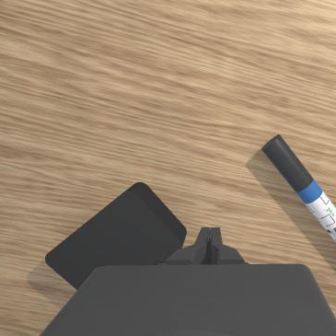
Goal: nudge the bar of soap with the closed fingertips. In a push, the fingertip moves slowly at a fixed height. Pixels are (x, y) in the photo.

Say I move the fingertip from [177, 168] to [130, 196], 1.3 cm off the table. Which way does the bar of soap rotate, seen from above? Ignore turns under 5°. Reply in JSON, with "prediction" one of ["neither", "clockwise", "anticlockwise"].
{"prediction": "anticlockwise"}

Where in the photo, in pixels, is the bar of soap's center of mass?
[120, 245]

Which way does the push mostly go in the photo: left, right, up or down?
left
